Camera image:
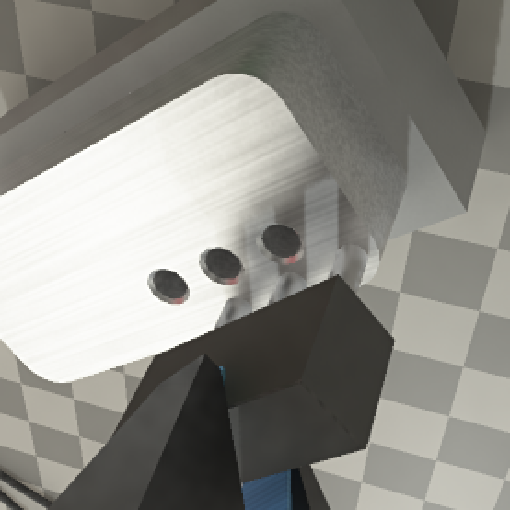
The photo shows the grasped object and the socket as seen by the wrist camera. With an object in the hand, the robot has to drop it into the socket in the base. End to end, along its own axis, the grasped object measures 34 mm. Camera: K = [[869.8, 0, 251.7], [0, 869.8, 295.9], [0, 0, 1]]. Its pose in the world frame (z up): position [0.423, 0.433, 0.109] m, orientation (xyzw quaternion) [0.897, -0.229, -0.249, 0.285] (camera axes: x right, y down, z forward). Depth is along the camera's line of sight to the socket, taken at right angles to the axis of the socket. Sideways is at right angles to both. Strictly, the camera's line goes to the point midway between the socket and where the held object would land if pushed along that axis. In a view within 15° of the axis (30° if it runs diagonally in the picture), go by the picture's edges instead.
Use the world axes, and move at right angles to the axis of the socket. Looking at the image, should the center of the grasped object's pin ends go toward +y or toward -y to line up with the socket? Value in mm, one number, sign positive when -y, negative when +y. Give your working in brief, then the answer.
Move to the right ≈ -11.4 mm, along [0.56, -0.83, 0.00]
Move further from the camera ≈ 4.0 mm, along [-0.83, -0.56, 0.00]
y: -11.4 × -0.83 + 4.0 × -0.56 = 7.2 mm
Final answer: -7.2
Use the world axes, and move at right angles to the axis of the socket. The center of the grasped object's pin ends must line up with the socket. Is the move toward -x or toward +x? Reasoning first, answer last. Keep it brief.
Move to the right ≈ -11.4 mm, along [0.56, -0.83, 0.00]
Move further from the camera ≈ 4.0 mm, along [-0.83, -0.56, 0.00]
x: -11.4 × 0.56 + 4.0 × -0.83 = -9.7 mm
Final answer: -x
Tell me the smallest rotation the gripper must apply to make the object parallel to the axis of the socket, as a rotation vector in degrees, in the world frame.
[-2, 0, 0]
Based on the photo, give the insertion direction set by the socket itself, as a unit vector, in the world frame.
[0.00, 0.00, -1.00]
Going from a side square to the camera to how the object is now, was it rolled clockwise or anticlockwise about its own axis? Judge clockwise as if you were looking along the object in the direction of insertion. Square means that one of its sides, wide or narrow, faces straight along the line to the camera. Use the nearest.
Clockwise
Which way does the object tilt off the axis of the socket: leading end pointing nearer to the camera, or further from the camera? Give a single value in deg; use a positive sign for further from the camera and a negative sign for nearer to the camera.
-1
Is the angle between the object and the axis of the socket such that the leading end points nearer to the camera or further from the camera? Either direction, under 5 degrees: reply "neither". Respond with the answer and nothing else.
neither
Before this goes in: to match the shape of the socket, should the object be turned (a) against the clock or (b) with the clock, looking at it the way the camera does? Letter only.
b
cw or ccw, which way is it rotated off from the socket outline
ccw
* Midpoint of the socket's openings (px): [221, 266]
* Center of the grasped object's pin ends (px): [292, 283]
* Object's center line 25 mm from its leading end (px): [245, 399]
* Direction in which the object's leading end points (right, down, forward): [0.29, -0.65, 0.70]
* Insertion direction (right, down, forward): [0.32, -0.63, 0.71]
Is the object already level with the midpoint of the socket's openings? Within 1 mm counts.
Yes
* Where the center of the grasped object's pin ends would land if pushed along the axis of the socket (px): [293, 282]
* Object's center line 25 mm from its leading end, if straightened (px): [241, 395]
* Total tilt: 2 degrees
